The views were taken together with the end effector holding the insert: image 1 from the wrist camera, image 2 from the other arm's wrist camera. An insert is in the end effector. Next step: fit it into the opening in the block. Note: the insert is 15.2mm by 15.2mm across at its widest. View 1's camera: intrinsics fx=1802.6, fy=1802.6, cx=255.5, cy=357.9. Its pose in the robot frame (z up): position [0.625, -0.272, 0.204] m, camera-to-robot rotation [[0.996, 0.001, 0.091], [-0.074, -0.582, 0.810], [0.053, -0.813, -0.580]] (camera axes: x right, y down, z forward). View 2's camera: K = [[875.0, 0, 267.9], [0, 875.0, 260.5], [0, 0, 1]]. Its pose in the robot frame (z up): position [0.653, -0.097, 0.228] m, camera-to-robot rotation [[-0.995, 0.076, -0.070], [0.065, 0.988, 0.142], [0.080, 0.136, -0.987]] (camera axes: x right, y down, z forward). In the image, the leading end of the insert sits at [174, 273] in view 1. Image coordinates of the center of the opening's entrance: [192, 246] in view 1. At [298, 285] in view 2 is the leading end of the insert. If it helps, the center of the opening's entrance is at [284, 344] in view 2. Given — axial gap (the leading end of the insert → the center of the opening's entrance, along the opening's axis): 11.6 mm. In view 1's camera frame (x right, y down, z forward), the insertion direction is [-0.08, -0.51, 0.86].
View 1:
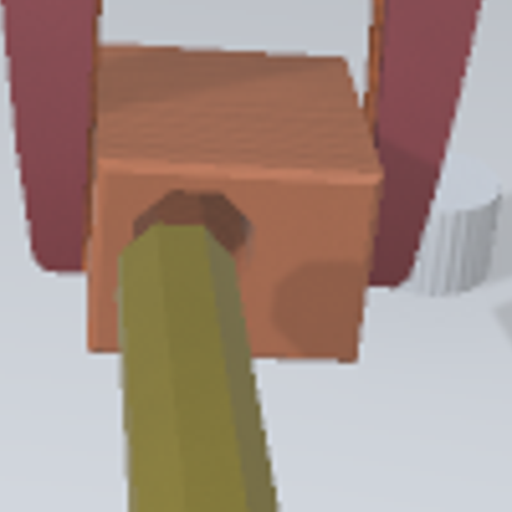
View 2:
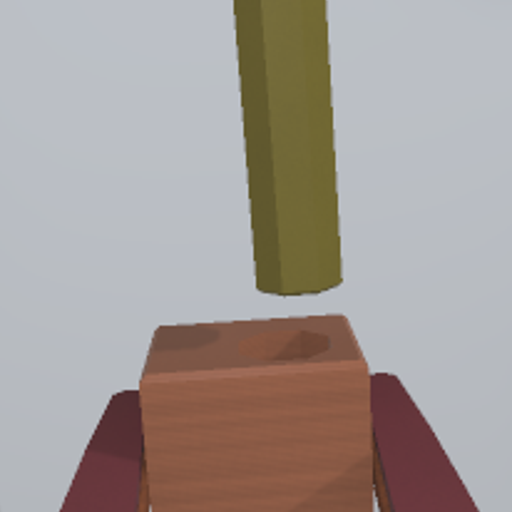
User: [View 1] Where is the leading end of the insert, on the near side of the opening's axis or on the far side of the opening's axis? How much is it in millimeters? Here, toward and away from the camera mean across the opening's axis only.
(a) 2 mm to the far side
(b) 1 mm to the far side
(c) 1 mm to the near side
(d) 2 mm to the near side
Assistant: d
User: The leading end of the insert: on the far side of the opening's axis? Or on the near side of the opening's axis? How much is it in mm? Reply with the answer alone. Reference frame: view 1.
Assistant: 2 mm to the near side
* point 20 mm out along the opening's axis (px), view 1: [199, 317]
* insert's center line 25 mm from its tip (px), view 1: [185, 370]
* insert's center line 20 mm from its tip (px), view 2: [291, 174]
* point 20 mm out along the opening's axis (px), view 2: [278, 238]
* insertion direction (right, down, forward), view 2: [0.06, 0.97, 0.22]
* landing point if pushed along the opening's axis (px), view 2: [302, 346]
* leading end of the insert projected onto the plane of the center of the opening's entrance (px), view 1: [171, 233]
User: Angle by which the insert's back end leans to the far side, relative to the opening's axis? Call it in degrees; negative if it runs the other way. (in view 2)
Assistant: 0.0
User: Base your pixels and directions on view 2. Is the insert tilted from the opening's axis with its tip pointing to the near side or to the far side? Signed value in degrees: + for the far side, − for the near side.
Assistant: 0.0
